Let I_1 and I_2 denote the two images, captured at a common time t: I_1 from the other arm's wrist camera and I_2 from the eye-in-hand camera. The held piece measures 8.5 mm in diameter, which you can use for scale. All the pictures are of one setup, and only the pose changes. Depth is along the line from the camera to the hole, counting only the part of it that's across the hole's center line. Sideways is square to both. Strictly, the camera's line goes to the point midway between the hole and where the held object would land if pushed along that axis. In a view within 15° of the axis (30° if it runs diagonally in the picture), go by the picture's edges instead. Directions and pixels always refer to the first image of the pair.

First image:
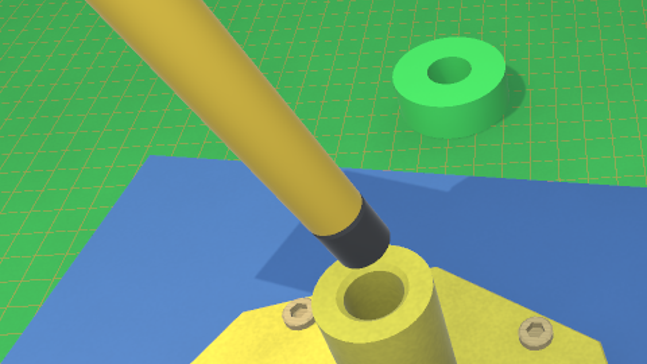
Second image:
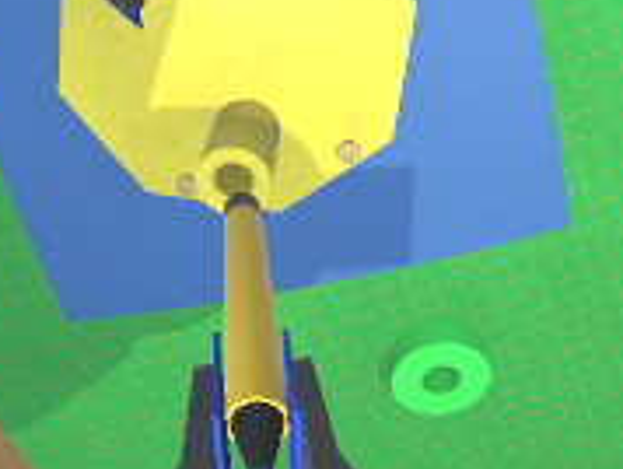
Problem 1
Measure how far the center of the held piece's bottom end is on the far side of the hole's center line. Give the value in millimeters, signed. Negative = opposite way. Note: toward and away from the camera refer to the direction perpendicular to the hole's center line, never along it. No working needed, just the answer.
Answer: 4.7
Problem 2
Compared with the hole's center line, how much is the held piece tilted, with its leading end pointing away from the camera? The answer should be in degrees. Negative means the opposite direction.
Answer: 1.8
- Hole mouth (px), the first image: (372, 291)
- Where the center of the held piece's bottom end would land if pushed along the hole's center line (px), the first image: (373, 266)

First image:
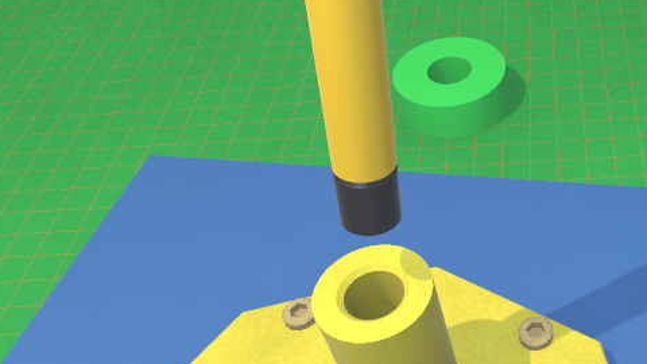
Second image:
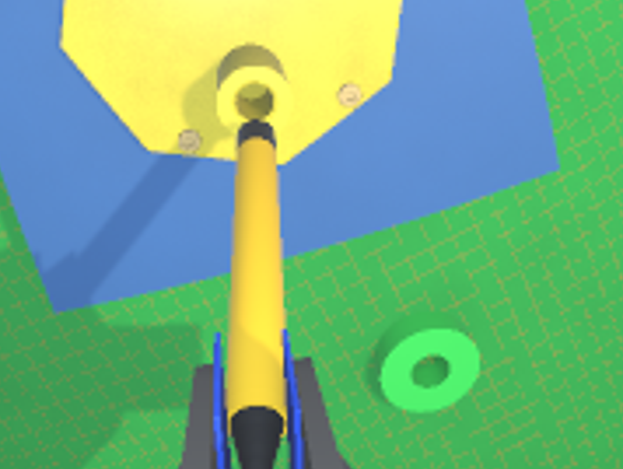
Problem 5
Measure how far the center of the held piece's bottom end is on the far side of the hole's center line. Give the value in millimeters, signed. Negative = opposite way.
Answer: 2.8
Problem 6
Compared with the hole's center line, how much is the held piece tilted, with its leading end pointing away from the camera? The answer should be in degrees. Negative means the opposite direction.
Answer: -4.9
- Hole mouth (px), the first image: (372, 291)
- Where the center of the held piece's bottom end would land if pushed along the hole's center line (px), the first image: (388, 270)

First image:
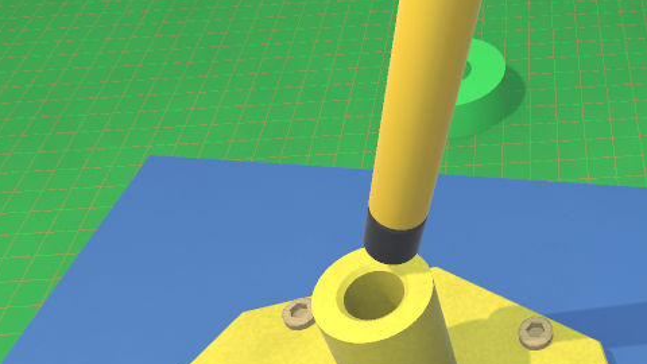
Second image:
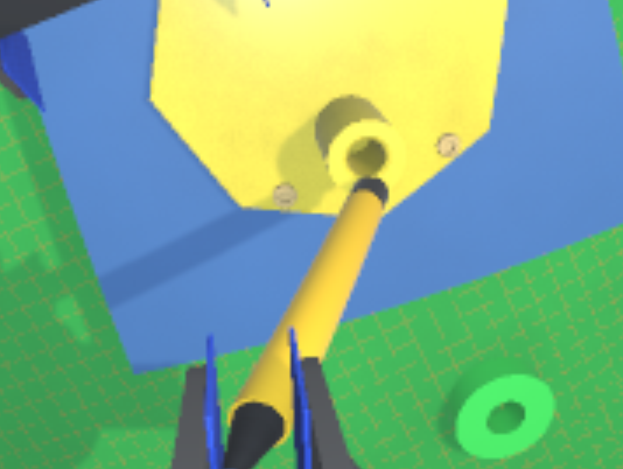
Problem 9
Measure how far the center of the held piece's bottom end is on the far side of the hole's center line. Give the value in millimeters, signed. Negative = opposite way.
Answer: 5.2
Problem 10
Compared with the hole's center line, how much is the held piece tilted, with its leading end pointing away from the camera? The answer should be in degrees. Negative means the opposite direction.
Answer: 12.1
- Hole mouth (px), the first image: (372, 291)
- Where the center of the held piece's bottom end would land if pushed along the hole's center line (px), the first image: (394, 255)

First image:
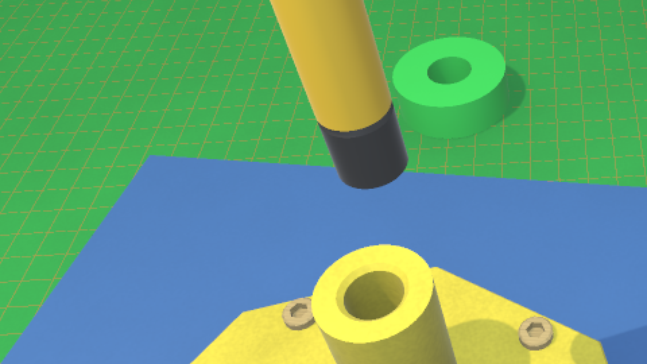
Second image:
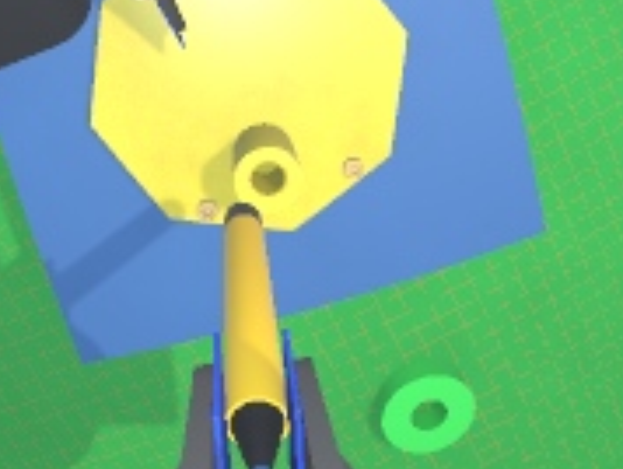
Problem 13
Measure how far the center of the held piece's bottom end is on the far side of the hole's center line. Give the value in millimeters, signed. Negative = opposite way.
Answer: -5.0
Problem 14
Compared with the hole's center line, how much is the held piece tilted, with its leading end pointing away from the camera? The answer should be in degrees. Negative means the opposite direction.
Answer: 0.8
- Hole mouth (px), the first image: (372, 291)
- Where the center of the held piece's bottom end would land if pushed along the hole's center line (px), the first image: (417, 303)

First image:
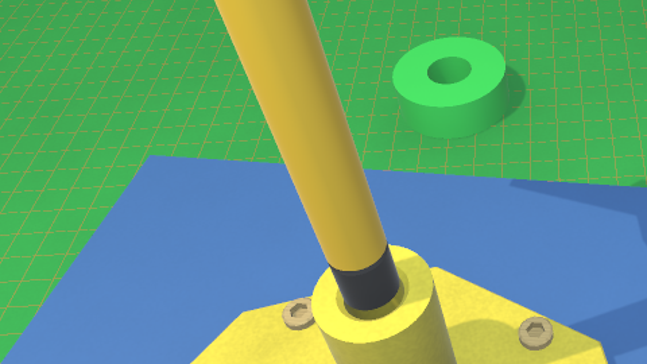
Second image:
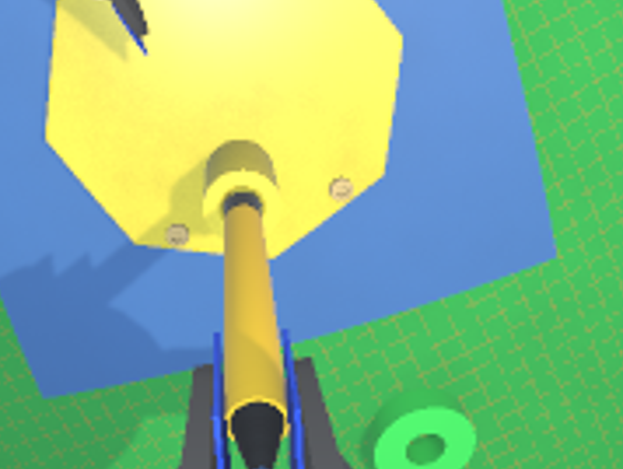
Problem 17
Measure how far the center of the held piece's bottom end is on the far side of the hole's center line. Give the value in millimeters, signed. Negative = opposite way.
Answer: 0.0
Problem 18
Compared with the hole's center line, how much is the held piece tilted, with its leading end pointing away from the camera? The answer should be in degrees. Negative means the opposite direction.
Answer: 0.0
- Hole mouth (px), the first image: (372, 291)
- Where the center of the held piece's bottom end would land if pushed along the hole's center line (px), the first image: (372, 291)

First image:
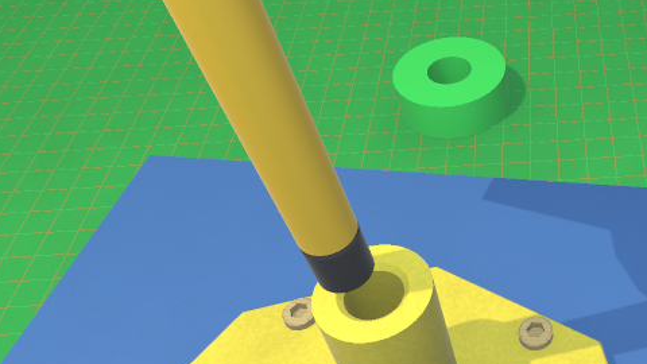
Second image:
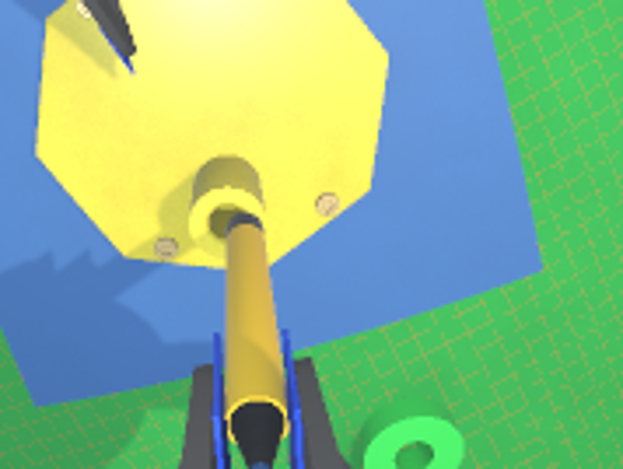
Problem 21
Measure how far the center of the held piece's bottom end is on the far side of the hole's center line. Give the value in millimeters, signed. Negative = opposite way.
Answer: 3.1
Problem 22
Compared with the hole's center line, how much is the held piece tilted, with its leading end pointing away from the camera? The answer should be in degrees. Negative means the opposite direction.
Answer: 2.5
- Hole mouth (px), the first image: (372, 291)
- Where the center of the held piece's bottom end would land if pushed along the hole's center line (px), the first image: (351, 282)
